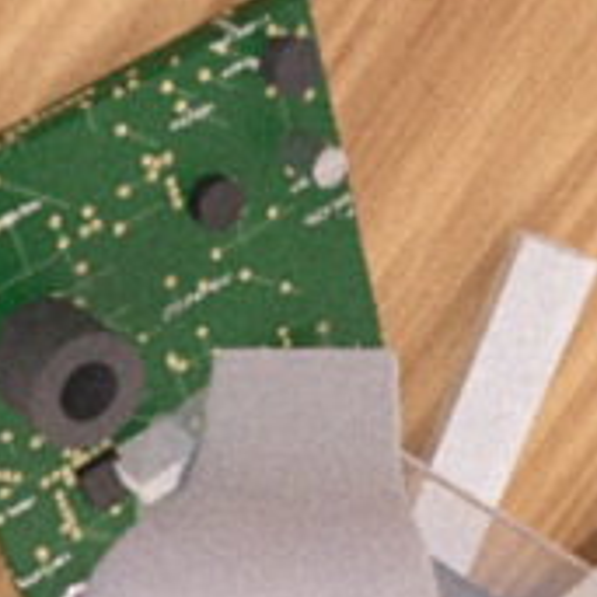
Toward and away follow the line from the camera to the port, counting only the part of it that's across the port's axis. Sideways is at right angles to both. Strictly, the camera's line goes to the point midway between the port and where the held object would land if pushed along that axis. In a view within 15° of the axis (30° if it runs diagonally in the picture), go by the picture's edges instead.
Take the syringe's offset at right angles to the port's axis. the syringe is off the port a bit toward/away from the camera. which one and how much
away, 4.8 mm
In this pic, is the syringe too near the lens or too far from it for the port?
Too far
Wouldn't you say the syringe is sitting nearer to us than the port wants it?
No
